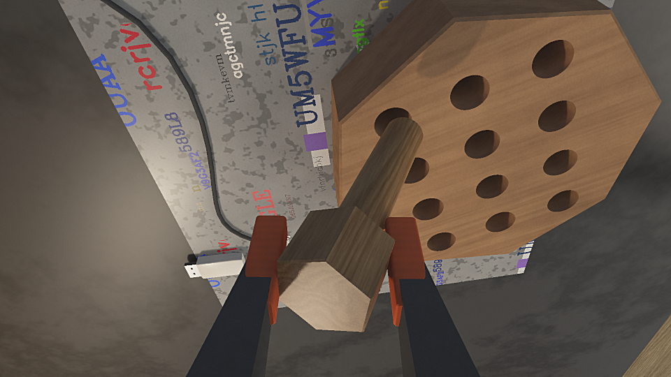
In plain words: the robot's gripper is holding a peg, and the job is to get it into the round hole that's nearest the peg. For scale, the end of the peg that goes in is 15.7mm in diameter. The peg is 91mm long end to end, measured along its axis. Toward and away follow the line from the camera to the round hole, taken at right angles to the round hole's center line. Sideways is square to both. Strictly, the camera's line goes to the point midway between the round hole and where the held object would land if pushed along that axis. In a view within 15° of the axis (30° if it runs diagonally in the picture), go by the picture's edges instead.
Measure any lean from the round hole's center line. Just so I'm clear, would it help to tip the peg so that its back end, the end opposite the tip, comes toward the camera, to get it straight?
No

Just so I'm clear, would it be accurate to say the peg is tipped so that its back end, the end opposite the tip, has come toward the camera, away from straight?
Yes

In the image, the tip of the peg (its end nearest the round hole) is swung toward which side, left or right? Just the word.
right

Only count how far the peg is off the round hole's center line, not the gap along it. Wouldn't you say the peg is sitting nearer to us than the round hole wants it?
Yes

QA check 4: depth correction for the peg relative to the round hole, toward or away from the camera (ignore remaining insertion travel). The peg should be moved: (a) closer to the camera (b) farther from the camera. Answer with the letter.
b

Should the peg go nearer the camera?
No

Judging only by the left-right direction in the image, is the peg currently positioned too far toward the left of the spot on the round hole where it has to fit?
No

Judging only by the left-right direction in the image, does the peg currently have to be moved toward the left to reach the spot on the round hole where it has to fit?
Yes
